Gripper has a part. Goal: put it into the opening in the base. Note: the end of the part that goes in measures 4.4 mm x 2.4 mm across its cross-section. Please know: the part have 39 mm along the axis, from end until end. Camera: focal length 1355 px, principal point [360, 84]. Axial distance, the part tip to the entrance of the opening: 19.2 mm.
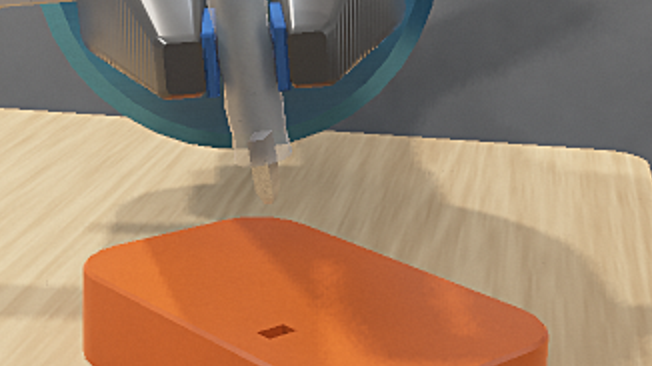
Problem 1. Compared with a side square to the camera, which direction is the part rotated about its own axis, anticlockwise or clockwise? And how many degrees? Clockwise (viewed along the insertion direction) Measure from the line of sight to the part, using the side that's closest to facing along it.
Can't tell exactly from this view: probably between 44° clockwise and 15° clockwise. A closer look or another angle would help.
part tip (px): [270, 200]
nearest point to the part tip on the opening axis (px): [280, 200]
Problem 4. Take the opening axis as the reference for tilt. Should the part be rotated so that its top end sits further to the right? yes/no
yes
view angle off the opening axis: 67°
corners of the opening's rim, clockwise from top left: [256, 332], [283, 324], [296, 330], [269, 339]
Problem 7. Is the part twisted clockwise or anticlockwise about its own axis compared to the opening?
anticlockwise
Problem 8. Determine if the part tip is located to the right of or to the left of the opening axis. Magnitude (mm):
left, 1 mm
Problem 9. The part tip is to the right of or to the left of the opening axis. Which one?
left
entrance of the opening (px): [276, 331]
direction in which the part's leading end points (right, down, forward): [0.14, 0.96, 0.23]
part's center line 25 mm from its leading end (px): [240, 23]
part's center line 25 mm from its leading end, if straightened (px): [275, 20]
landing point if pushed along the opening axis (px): [267, 332]
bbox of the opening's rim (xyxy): [256, 324, 296, 339]
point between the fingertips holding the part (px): [246, 63]
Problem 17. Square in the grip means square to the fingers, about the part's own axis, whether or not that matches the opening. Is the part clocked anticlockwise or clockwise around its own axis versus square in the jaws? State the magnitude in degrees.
Hard to tell from this view: probably between 23° clockwise and 6° anticlockwise. I'd look again from closer, or from another side.
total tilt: 10°
